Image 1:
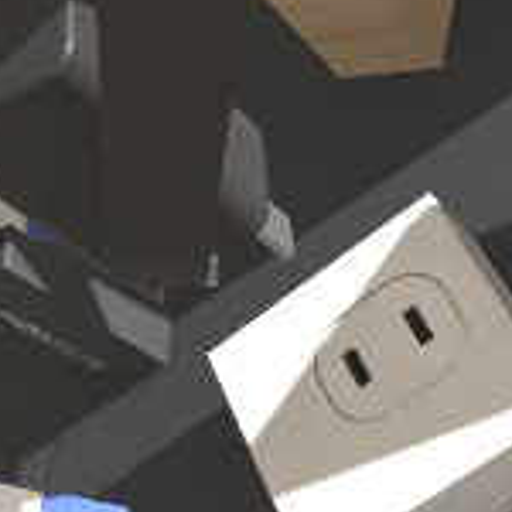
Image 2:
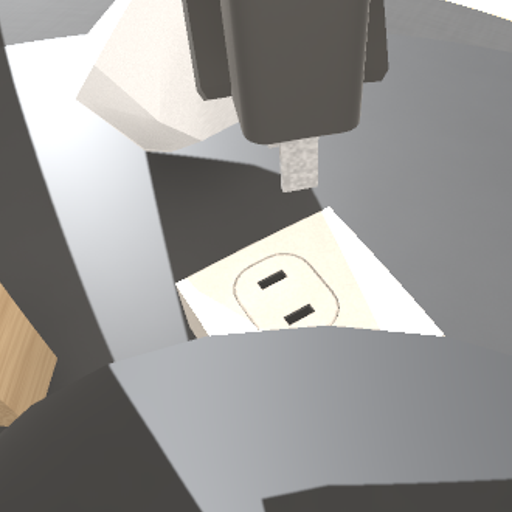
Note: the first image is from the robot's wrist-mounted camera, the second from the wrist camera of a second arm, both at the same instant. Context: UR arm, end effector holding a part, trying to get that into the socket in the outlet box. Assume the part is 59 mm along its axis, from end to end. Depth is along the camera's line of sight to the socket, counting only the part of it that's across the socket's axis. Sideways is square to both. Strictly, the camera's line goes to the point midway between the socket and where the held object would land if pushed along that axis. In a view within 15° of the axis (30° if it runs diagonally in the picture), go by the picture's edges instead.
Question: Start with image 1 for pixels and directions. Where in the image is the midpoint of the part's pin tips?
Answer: (250,254)
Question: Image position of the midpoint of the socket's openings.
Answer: (387,346)
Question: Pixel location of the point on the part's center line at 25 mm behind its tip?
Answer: (152,177)
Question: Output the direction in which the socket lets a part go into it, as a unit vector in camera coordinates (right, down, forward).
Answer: [0.57, 0.39, 0.72]
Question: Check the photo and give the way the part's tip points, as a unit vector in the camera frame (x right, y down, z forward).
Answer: [0.58, 0.40, 0.71]
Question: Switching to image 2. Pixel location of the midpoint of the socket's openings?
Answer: (285,296)
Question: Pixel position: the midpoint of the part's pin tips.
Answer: (291,165)
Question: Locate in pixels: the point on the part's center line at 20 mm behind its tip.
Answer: (288,77)
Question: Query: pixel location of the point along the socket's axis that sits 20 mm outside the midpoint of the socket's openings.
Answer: (283,245)
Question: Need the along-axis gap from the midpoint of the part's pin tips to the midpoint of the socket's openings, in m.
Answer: 0.044
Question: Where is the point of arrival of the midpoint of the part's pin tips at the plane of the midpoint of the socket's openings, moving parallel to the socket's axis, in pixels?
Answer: (293,297)
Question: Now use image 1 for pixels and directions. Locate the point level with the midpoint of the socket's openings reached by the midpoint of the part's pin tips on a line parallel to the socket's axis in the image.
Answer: (383,358)
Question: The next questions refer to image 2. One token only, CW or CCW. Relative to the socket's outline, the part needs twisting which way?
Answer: CCW
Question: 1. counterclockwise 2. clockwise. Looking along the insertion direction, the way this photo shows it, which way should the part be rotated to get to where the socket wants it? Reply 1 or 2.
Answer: 1
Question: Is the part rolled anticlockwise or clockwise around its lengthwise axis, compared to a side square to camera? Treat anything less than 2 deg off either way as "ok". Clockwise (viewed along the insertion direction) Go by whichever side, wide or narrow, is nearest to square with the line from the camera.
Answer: anticlockwise
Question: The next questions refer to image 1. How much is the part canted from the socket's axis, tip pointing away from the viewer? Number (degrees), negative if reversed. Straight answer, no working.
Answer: -1
